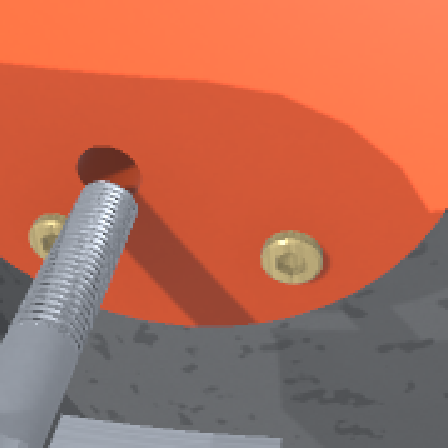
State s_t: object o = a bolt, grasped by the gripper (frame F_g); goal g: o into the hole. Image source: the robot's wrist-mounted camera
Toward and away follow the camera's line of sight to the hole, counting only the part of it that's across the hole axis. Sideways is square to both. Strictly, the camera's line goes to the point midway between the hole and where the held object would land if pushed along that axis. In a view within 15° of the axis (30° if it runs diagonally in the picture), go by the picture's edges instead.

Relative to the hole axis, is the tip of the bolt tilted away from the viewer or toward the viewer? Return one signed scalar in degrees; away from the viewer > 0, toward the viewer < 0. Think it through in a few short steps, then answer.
If it were straight, the bolt would be seen about 38° from end-on
It's seen about 38° from end-on
Its tail end leans 38 - 38 = 0°
=> 0
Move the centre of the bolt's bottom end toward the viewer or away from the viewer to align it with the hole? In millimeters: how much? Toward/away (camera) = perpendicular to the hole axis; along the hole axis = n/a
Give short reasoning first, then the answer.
Tip at (108, 204), hole at (108, 173)
Gap along the axis ≈ 1.1 mm
Pushed straight in, it lands at (111, 198)
Its miss has a component of 21.2 px away from the viewer
Scale that way ≈ 7.72 px/mm
Offset = 21.2 / 7.72 = 2.7 mm
=> toward, 2.7 mm
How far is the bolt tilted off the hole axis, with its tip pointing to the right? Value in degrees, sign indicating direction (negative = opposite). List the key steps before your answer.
Tip at (108, 204)
30 mm back along its center line: (10, 414)
If it were straight, that would be at (10, 414)
The difference has a component of 0.0 px to the right
At about 14.33 px/mm, that's 0.0 / 14.33 = 0.0 mm
Its tail end leans asin(0.0 / 30) = 0° that way
=> 0
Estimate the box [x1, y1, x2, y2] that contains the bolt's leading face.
[80, 180, 138, 227]
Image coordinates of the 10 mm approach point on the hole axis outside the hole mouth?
(80, 230)
